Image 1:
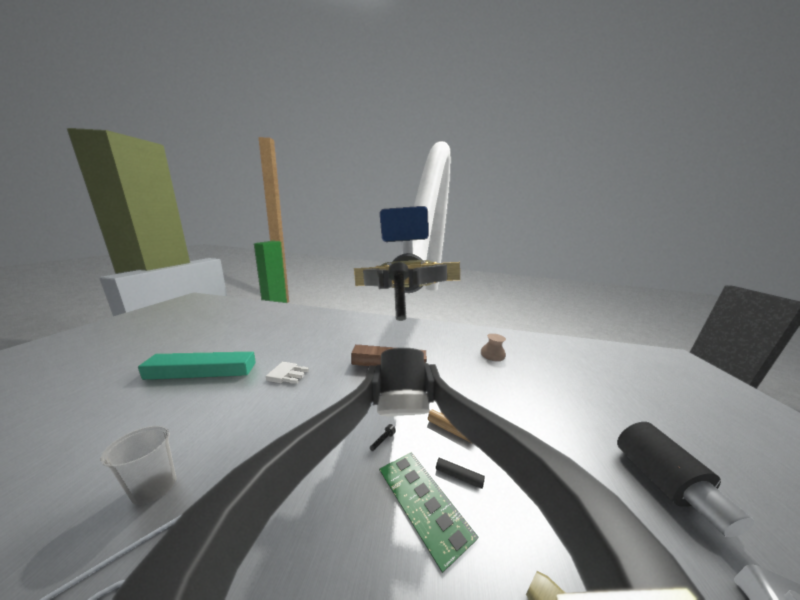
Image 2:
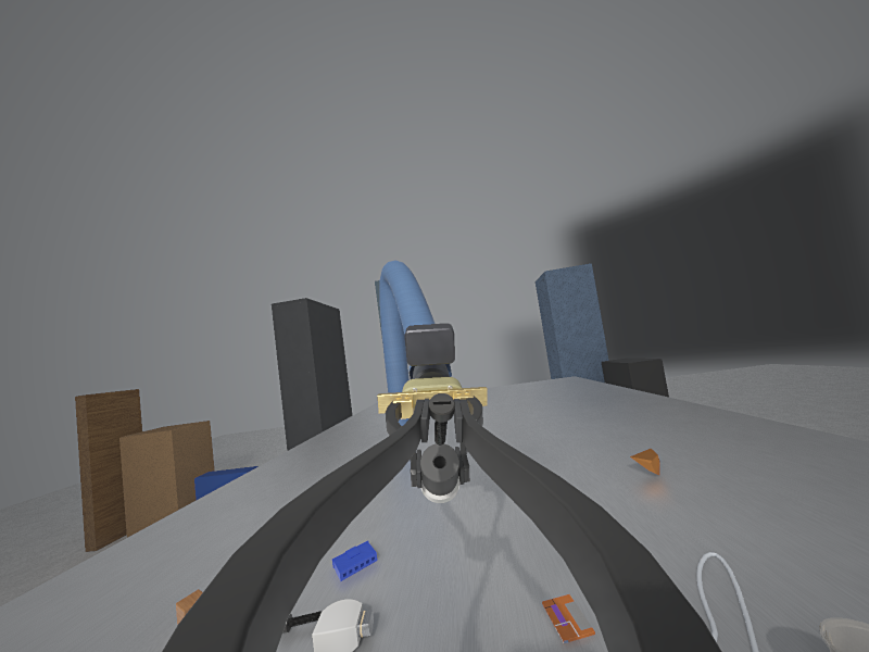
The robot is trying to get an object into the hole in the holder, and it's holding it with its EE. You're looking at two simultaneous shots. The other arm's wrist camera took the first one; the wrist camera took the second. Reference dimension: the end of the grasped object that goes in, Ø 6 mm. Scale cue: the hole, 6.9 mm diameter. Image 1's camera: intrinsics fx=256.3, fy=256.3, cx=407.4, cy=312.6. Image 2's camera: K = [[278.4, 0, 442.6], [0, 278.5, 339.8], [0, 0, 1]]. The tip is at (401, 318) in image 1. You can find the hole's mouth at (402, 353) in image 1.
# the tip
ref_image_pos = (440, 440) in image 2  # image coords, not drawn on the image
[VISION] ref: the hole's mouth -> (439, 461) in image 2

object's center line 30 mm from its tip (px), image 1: (398, 271)
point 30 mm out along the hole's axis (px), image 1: (401, 301)
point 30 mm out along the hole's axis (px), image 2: (439, 433)
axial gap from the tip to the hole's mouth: 17.9 mm
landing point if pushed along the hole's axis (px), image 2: (440, 456)
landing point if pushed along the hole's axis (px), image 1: (401, 351)
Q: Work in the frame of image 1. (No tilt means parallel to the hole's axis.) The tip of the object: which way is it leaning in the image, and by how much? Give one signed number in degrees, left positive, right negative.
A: -1.9°
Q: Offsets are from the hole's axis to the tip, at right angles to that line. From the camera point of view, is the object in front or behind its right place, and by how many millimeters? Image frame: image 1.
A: In front, 3.1 mm
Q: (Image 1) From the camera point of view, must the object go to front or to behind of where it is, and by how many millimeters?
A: To behind, 3.1 mm
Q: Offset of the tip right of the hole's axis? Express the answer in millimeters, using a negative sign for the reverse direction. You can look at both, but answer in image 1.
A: -0.4
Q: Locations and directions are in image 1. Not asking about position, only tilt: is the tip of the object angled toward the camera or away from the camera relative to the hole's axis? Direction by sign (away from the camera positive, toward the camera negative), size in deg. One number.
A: -0.3
